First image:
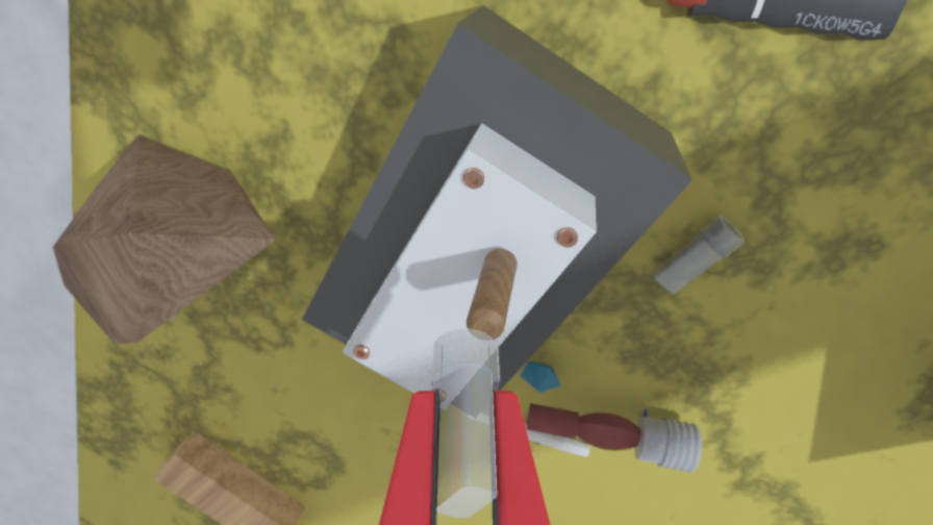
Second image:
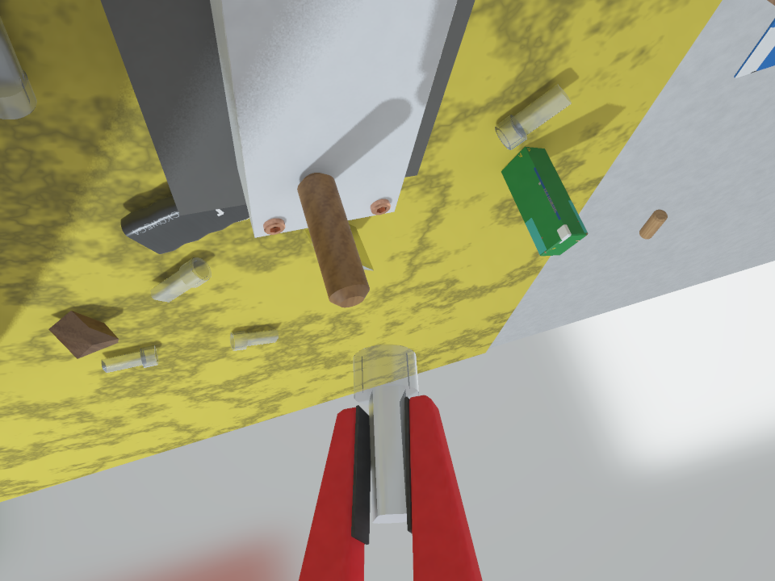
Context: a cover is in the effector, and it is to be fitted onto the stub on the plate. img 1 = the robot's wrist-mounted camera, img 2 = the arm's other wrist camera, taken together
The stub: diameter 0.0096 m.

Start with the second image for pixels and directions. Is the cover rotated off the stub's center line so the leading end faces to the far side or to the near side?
far side

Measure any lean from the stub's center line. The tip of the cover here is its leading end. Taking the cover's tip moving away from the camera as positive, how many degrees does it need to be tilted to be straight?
-9.5°

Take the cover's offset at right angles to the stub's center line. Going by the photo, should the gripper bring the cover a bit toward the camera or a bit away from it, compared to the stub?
A bit toward the camera, 3.7 mm.

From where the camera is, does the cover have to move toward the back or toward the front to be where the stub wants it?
front

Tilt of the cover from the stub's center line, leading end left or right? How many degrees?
13.7° right
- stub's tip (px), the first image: (483, 329)
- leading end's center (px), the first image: (465, 348)
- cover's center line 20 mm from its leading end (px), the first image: (465, 432)
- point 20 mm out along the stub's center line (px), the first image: (469, 386)
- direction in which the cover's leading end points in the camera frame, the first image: [0.00, -0.70, 0.71]
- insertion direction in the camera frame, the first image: [0.18, -0.51, 0.84]
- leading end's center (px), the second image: (384, 356)
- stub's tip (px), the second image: (351, 302)
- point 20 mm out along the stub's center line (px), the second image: (377, 386)
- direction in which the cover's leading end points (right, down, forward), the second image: [-0.05, -0.86, 0.50]
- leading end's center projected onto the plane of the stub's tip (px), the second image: (367, 303)
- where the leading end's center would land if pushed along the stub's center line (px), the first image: (475, 313)
